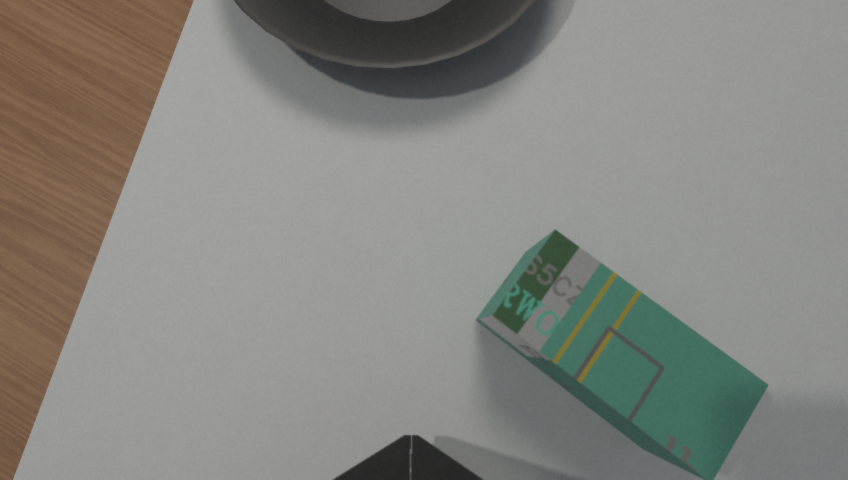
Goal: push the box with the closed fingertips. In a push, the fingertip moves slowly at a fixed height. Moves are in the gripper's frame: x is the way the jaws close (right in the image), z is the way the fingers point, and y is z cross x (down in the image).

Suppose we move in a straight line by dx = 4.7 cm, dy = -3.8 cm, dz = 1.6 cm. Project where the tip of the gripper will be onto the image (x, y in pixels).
(549, 328)

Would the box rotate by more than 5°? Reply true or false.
true
